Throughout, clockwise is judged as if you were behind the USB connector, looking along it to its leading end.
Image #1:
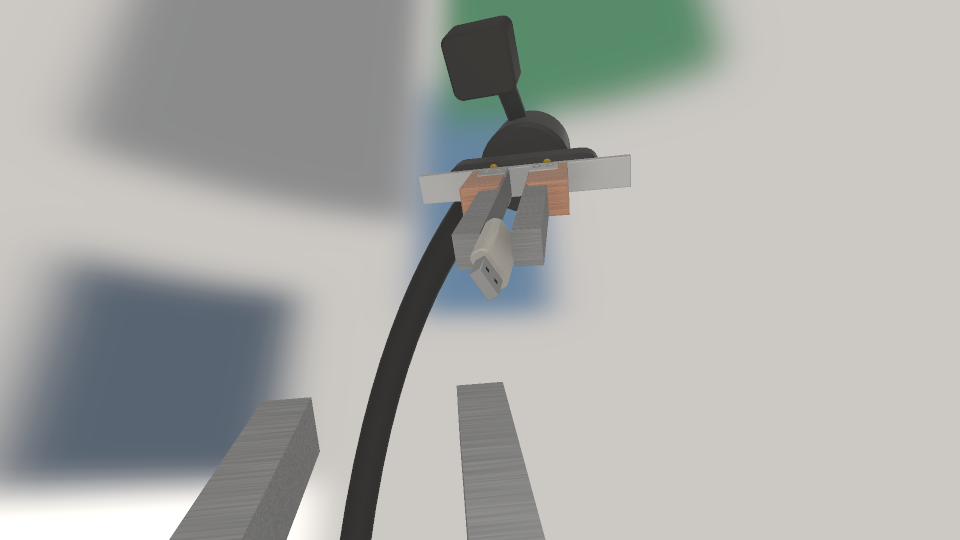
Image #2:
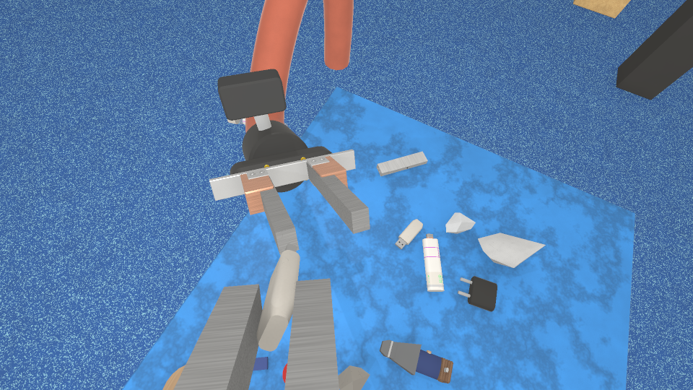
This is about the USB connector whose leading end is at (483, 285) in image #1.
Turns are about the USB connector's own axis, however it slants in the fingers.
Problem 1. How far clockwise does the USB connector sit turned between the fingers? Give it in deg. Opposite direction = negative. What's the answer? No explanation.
+27.4
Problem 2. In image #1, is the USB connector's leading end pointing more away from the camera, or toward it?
toward
